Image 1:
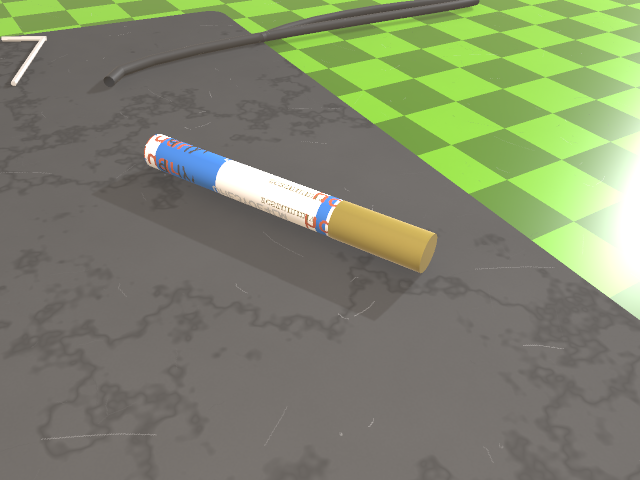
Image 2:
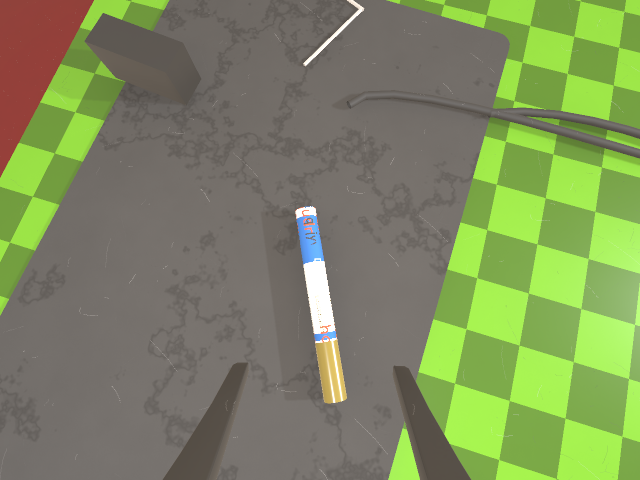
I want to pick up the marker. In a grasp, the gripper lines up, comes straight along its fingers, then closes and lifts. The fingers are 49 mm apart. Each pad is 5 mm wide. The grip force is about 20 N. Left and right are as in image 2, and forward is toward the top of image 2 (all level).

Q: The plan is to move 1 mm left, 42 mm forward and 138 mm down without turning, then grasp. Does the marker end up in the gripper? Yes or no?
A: Yes

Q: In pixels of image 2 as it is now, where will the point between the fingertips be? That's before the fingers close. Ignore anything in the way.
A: (319, 282)

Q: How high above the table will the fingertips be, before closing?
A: 7 mm

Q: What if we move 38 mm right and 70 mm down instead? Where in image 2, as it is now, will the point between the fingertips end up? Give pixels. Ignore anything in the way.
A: (392, 349)

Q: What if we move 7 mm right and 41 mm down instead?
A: (337, 355)

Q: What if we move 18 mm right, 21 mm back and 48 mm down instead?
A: (360, 402)

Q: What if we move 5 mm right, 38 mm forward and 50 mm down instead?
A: (331, 274)

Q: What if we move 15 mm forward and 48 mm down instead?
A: (320, 320)

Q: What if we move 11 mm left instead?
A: (287, 368)

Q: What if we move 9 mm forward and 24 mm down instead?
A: (320, 337)

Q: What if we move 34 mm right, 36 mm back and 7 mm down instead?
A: (423, 477)
